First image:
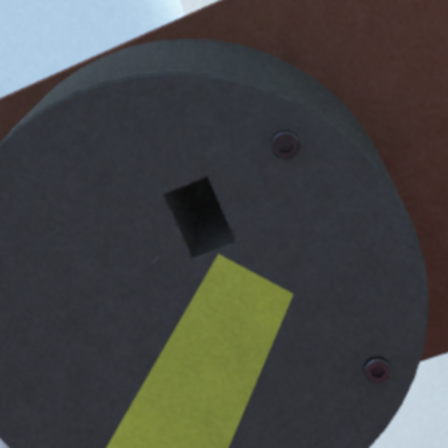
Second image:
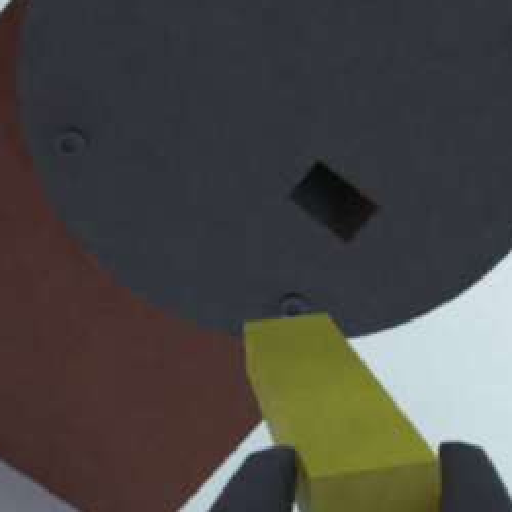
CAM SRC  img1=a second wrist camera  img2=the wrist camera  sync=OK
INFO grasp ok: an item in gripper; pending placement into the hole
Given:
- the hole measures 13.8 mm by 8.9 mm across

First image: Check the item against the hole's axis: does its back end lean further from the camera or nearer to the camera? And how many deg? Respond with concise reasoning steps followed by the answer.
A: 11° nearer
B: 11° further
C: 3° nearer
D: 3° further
Tip at (245, 291)
30 mm back along its center line: (180, 421)
If it were straight, that would be at (245, 392)
The difference has a component of 40.9 px further from the camera
At about 7.39 px/mm, that's 40.9 / 7.39 = 5.5 mm
Its back end leans asin(5.5 / 30) = 11° that way, so its tip points nearer to the camera
=> B
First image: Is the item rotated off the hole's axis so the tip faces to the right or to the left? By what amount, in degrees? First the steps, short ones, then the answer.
Tip at (245, 291)
30 mm back along its center line: (180, 421)
If it were straight, that would be at (245, 392)
The difference has a component of 62.5 px to the left
At about 8.46 px/mm, that's 62.5 / 8.46 = 7.4 mm
Its back end leans asin(7.4 / 30) = 14° that way, so its tip points to the right
=> 14° right
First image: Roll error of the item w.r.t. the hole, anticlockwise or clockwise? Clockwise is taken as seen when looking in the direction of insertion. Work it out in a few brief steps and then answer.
Across its tip, its midline runs from (209, 271) to (282, 311)
Matched to the hole, that would run from (229, 256) to (261, 325)
So it's rolled about 43° anticlockwise
=> anticlockwise
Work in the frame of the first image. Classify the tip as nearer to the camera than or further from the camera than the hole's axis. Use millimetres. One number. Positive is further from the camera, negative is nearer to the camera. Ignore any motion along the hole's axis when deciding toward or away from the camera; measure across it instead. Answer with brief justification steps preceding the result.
The first image: tip at (245, 291), hole at (199, 218)
The second image: tip at (286, 342), hole at (332, 202)
Let g be the gap along the axis, d the offset away from the first image's camera, and s the offset to the right in the first image
s ≈ 8.3 mm
In the first image it looks 9.6 mm out along the axis: 0.32 g + 0.94 d - 0.07 s = 9.6
In the second image it looks 20.5 mm out along the axis: 0.37 g - 0.85 d + 0.39 s = 20.5
Solving: g = 40.1 mm, d = -2.8 mm
=> -2.8
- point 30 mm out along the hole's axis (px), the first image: (191, 279)
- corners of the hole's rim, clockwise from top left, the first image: (163, 194), (207, 177), (236, 242), (192, 258)
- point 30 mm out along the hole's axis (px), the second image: (331, 274)
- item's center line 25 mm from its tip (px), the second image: (308, 381)
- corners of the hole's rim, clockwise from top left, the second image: (319, 160), (379, 207), (346, 243), (286, 197)
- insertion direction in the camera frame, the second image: [-0.11, -0.28, 0.95]
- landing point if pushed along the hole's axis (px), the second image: (296, 235)
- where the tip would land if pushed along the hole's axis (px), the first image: (245, 206)
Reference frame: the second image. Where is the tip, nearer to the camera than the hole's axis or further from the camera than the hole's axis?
further
